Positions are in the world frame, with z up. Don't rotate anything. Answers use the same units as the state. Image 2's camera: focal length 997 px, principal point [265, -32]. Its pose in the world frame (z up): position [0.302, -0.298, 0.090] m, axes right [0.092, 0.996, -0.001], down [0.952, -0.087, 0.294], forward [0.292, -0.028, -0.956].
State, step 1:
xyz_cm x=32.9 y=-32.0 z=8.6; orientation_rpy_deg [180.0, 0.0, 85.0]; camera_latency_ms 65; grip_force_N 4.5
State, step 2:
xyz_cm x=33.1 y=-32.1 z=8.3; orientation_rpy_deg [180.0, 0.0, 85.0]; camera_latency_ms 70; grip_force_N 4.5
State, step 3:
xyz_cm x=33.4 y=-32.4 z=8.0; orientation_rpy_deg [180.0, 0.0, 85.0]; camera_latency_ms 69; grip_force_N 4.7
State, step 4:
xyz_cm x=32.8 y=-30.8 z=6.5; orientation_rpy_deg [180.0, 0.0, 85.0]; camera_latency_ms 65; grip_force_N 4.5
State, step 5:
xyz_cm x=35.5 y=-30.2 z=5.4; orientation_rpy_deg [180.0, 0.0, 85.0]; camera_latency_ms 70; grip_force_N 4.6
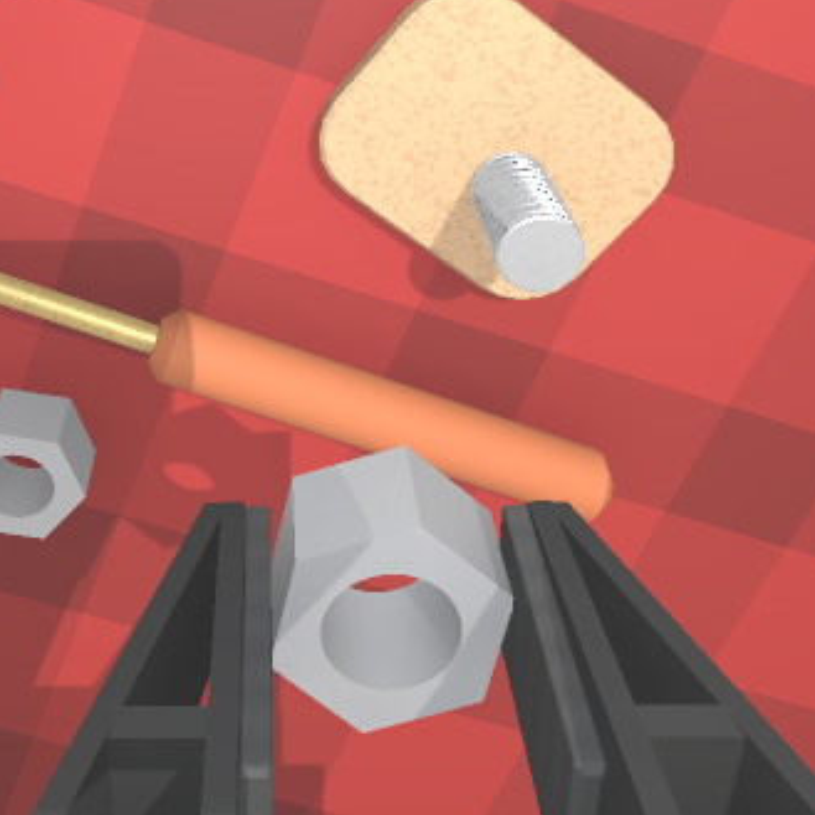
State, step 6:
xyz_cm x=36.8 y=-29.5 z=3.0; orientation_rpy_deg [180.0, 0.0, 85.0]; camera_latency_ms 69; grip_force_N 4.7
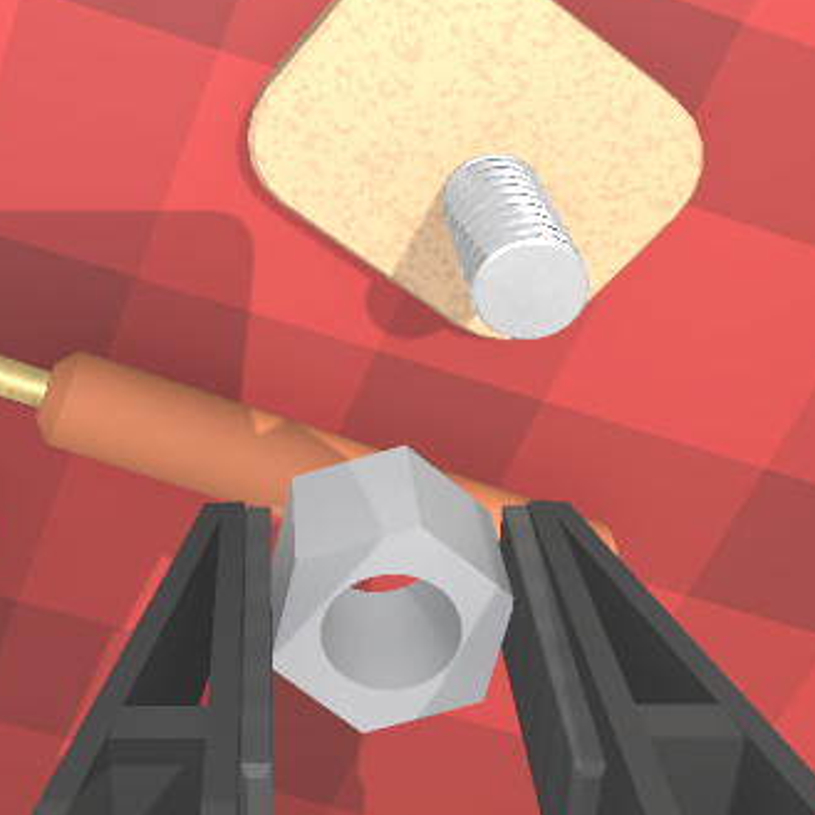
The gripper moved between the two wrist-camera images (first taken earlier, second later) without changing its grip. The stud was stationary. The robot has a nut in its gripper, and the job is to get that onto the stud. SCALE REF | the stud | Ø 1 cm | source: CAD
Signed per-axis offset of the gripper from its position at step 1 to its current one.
x=3.9 y=2.5 z=-5.6
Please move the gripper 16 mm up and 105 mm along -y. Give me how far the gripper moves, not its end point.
x=0.0 y=-10.5 z=1.6
